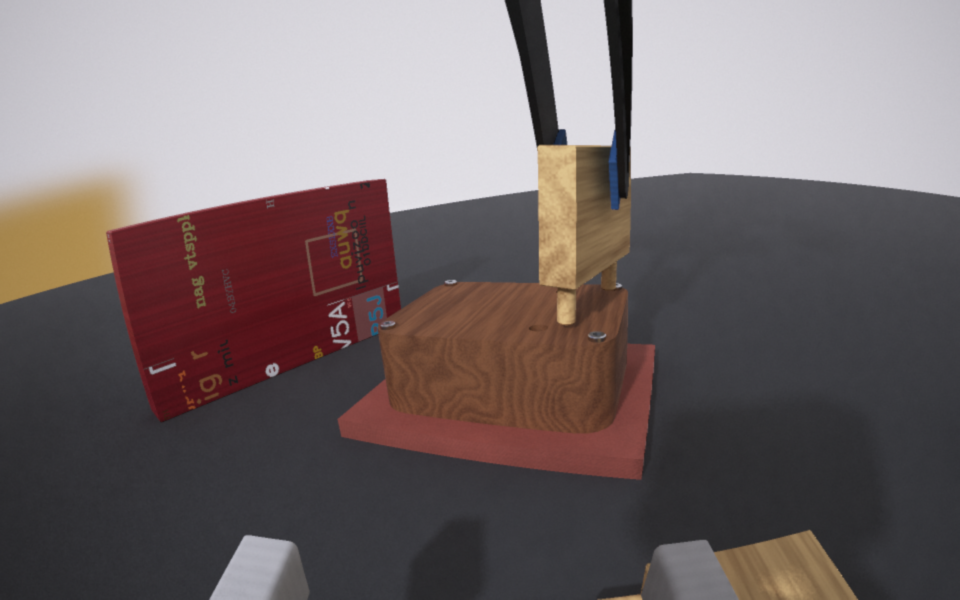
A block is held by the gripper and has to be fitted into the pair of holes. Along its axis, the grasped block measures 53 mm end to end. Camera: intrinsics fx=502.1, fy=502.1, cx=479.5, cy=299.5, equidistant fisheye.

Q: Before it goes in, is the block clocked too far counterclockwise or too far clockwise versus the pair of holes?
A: clockwise

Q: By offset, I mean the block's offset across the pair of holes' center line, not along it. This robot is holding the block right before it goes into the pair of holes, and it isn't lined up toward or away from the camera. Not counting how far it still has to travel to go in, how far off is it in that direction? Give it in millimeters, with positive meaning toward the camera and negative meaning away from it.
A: +3.0 mm

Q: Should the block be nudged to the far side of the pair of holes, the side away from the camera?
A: Yes

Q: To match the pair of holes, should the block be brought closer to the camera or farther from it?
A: Farther

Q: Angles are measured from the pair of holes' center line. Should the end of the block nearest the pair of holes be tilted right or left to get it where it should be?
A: right

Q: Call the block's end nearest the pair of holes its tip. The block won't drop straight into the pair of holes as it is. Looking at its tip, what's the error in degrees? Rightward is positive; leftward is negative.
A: -2°

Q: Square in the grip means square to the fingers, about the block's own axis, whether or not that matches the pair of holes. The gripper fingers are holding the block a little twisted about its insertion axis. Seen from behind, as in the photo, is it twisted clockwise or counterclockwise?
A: Clockwise

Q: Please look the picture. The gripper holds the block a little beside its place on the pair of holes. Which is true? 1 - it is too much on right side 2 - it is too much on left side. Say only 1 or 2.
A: 1
